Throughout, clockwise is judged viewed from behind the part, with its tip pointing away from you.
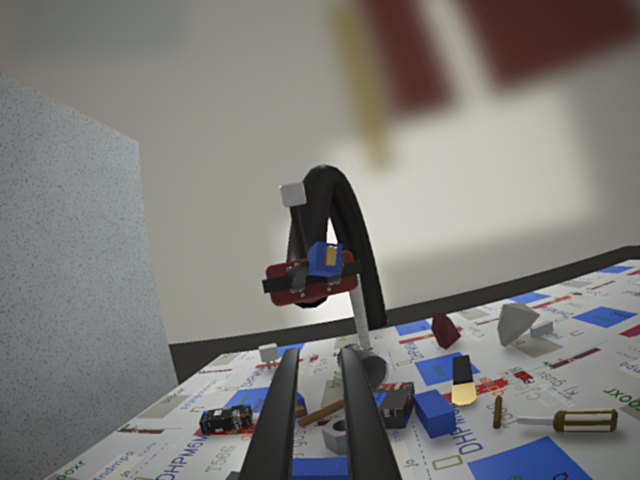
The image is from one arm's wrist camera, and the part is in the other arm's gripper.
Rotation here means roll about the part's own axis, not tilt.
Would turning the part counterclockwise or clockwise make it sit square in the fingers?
clockwise

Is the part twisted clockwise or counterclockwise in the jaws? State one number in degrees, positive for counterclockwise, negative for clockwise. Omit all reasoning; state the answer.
17

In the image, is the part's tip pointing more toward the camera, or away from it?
toward
